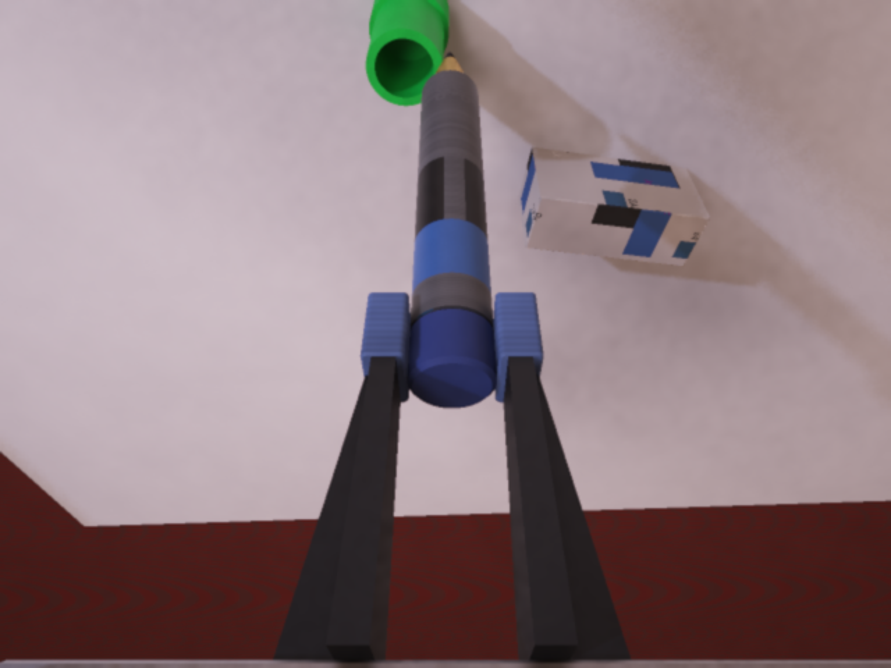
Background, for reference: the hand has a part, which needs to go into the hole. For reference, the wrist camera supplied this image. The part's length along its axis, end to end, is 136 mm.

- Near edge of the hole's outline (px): x=405, y=38
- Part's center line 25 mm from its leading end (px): x=450, y=92
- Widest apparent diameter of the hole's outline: 61 px
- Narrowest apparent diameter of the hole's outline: 58 px
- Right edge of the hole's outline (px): x=433, y=72
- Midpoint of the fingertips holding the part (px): x=452, y=317
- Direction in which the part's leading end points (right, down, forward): [-0.01, -0.77, 0.64]
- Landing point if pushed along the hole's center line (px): x=449, y=53

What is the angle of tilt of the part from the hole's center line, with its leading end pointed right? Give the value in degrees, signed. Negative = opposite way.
-1

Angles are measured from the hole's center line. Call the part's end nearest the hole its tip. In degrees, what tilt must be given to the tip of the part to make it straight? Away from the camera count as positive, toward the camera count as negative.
+4°

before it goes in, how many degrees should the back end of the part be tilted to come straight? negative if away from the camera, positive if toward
+4°

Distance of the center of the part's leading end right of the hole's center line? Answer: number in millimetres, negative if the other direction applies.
15.1

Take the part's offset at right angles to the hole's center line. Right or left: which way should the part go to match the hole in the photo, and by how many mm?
Left, 15.1 mm

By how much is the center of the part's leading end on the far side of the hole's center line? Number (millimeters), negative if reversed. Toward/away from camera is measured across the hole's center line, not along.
-6.9

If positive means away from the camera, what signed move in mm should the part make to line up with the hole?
+6.9 mm

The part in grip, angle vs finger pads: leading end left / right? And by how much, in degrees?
0°
